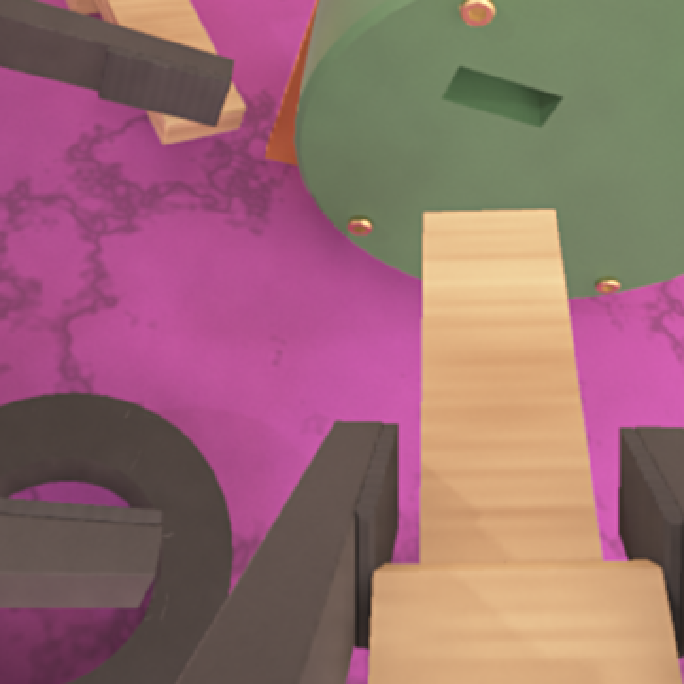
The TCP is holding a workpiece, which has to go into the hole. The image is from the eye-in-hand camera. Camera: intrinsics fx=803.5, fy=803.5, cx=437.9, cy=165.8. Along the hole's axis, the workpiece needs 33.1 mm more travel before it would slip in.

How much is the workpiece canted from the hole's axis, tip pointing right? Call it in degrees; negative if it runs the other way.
-2.3

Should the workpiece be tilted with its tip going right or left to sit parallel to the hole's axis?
Right

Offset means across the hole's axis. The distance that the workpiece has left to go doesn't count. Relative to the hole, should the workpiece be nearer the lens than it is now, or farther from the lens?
Farther

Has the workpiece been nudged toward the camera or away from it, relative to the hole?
Toward it

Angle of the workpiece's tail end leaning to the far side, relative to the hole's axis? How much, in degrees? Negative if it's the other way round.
-4.5

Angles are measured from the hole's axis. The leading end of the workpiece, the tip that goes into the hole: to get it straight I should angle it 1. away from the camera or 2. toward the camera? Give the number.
2

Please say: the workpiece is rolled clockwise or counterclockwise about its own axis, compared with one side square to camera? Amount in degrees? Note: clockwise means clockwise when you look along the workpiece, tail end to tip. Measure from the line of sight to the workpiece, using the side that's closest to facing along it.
Clockwise, 3.0°

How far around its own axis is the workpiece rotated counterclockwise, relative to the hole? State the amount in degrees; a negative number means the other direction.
+22.9

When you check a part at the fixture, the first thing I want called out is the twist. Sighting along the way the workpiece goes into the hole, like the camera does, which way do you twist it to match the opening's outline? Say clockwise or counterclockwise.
clockwise
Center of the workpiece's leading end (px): [488, 226]
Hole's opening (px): [502, 98]
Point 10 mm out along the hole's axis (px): [503, 137]
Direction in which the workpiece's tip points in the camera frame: [0.00, -0.72, 0.69]
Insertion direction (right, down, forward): [0.03, -0.78, 0.63]
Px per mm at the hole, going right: 5.2
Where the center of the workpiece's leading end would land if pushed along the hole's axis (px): [487, 81]
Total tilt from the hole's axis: 5.0°
